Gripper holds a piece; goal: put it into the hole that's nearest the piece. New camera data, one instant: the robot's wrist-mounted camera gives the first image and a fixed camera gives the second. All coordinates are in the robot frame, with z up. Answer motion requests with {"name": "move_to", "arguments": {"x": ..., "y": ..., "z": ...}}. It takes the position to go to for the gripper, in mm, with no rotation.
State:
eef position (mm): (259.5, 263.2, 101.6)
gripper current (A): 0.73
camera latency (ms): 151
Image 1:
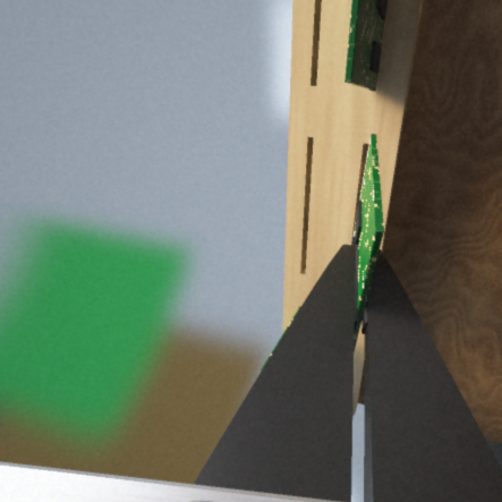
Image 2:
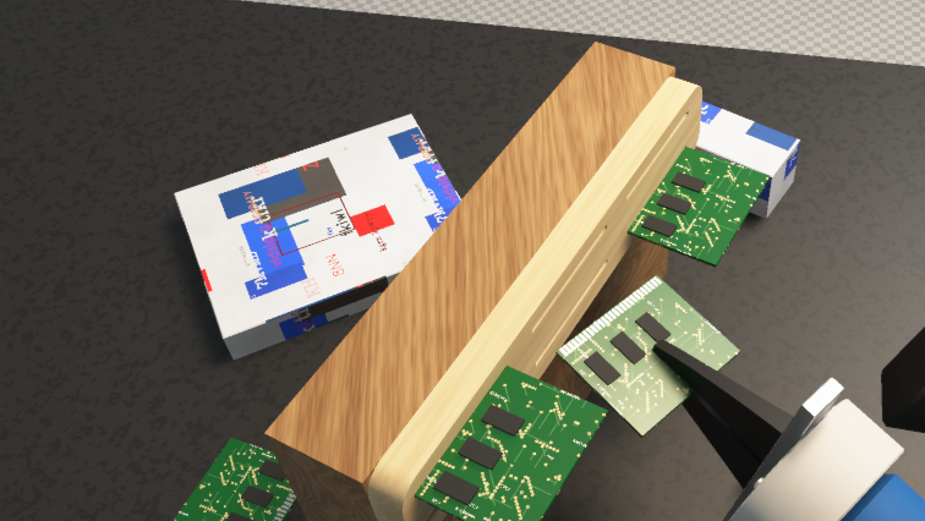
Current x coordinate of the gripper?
259.5
